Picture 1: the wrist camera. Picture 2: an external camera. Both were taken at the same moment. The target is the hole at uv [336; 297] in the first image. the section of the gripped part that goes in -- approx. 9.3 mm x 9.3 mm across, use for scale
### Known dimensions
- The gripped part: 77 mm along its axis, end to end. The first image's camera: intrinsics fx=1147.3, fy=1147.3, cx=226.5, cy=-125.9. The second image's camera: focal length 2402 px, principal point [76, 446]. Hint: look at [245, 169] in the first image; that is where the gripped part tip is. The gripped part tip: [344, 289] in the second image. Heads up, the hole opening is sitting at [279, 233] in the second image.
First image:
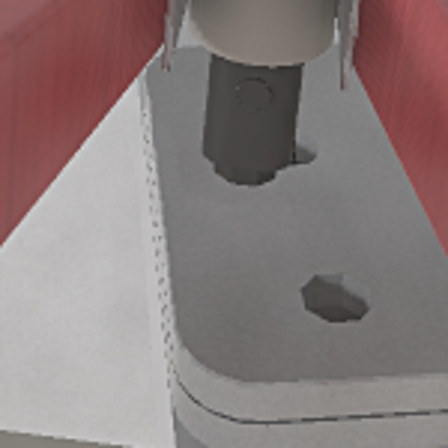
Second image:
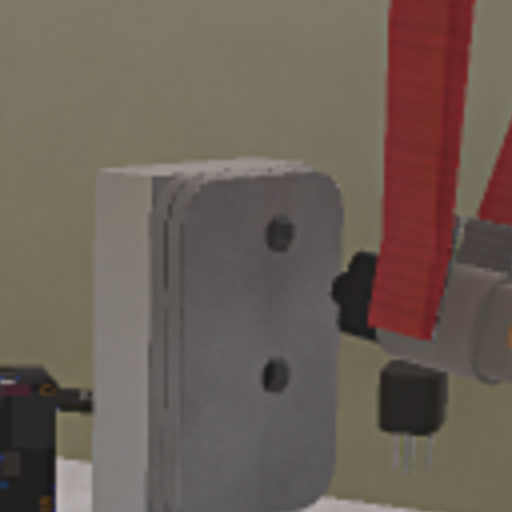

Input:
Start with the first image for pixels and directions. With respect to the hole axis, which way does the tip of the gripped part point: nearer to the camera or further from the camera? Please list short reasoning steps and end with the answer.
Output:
If it were straight, the gripped part would be seen about 56° from end-on
It's seen about 60° from end-on
Its tail end leans 60 - 56 = 4° further from the camera, so its tip points nearer to the camera
=> Nearer
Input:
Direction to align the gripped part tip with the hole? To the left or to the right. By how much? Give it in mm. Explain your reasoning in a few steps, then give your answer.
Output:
Tip at [245, 169], hole at [336, 297]
Gap along the axis ≈ 12.4 mm
Pushed straight in, it lands at [241, 238]
Its miss has a component of 99.8 px to the left
Scale that way ≈ 6.76 px/mm
Offset = 99.8 / 6.76 = 14.8 mm
=> 14.8 mm right
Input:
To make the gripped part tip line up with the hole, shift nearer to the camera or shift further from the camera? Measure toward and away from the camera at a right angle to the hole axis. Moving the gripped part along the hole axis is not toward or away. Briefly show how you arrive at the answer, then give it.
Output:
The first image: tip at [245, 169], hole at [336, 297]
The second image: tip at [344, 289], hole at [279, 233]
Let g be the gap along the axis, d the offset away from the first image's camera, and s the offset to the right in the first image
s ≈ -14.7 mm
In the first image it looks 16.1 mm out along the axis: 0.77 g + 0.64 d + 0.03 s = 16.1
In the second image it looks 11.8 mm across the axis (down is positive): 1.0 d - 0.05 s = 11.8
Solving: g = 12.3 mm, d = 11.1 mm
=> Nearer
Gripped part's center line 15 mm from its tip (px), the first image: [255, 78]
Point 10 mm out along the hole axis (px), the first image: [342, 239]
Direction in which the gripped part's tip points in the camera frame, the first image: [-0.09, 0.96, 0.28]
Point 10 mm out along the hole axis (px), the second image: [306, 237]
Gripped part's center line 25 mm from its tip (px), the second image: [410, 306]
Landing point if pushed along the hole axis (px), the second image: [310, 283]
